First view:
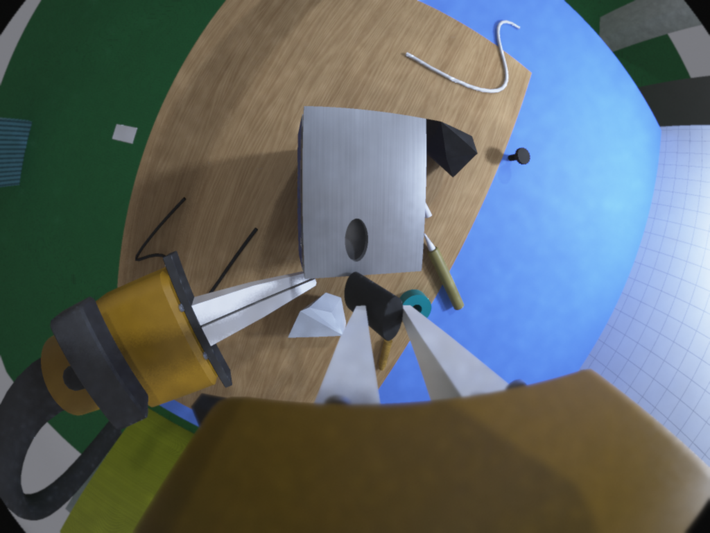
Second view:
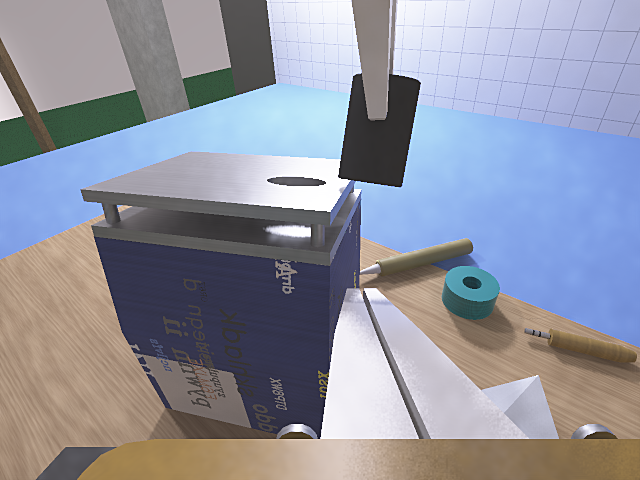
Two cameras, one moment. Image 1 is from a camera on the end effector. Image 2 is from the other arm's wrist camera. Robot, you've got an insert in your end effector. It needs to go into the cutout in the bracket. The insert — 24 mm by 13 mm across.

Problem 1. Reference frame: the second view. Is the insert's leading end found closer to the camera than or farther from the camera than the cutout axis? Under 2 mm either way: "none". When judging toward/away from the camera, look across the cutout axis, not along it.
closer
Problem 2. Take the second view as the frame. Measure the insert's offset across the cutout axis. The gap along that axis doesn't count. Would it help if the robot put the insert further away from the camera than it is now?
Yes
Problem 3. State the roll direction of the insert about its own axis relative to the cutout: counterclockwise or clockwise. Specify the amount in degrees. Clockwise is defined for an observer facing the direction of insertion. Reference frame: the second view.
0 degrees
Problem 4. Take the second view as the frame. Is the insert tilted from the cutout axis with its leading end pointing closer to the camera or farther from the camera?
closer
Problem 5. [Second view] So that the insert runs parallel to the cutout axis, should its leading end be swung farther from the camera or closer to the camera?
farther
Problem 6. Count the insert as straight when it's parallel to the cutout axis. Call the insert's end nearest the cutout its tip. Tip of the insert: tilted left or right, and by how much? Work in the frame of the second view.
Left by 8°
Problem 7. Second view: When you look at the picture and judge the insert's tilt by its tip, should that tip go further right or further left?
The tip should go further right.
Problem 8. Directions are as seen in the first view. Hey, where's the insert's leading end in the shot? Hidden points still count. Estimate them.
(353, 291)
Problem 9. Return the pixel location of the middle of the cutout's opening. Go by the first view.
(356, 240)
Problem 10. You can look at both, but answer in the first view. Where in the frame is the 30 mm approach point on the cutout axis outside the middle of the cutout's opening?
(374, 251)
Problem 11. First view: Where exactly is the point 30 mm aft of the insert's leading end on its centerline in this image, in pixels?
(384, 314)
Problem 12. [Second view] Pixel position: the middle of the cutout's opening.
(296, 181)
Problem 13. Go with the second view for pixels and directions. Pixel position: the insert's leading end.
(369, 182)
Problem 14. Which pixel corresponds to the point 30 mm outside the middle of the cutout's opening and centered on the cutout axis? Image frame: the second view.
(294, 100)
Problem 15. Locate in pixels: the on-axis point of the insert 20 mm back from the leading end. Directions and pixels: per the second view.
(378, 127)
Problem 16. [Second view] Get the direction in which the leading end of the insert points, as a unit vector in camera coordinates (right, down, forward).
[-0.14, 0.97, 0.18]
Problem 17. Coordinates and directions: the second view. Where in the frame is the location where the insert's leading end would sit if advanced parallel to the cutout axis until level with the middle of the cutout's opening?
(368, 188)
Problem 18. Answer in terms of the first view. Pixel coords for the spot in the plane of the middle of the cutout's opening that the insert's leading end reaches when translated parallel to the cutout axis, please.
(352, 289)
